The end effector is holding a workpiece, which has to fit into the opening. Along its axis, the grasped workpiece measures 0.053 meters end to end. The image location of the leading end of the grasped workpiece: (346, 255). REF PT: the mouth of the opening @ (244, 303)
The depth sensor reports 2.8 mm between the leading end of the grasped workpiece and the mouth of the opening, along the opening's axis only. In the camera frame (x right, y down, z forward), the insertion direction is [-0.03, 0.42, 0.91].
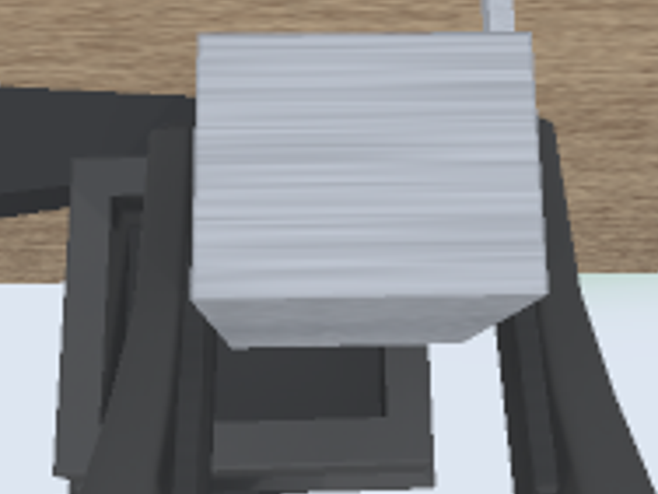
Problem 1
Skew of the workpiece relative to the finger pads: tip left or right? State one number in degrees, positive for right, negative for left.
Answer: -1
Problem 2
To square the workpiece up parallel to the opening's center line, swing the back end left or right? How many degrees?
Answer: left, 1°
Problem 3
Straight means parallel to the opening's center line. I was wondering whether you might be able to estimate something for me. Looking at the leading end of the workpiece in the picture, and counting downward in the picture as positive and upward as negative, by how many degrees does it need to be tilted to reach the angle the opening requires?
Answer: +4°
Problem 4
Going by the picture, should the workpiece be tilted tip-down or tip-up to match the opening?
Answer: tip-down
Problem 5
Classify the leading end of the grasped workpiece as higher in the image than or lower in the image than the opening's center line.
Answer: higher
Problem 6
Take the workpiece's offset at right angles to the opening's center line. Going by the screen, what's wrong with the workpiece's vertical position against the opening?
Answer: It's high
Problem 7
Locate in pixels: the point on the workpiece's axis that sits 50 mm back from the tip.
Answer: (366, 167)
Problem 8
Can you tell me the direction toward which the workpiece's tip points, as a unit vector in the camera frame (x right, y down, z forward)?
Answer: [-0.05, 0.35, 0.94]
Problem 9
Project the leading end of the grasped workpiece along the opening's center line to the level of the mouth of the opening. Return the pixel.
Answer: (345, 261)
